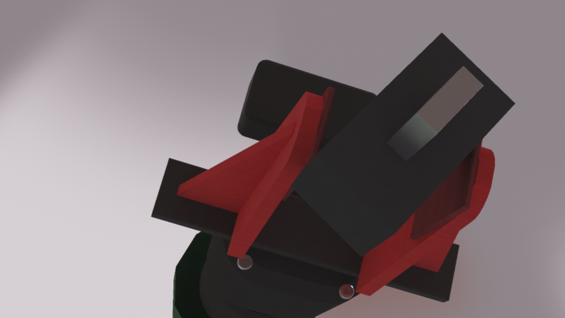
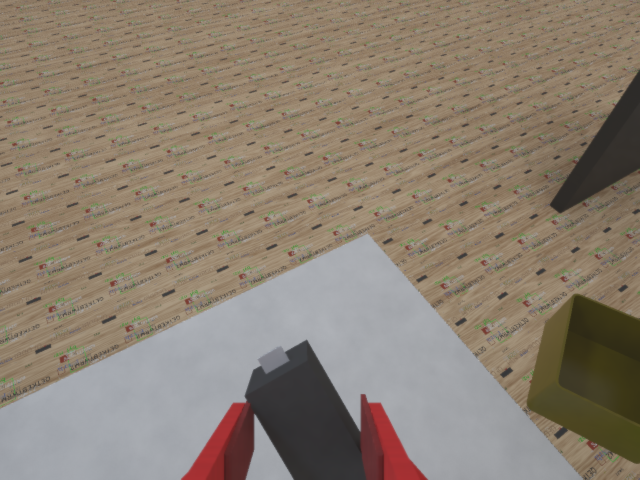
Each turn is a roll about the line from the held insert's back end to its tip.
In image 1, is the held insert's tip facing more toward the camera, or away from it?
Toward
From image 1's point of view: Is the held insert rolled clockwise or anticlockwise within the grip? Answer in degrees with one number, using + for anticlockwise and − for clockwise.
-29
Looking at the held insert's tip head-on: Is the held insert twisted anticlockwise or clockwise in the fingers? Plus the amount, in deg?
Clockwise, 29°
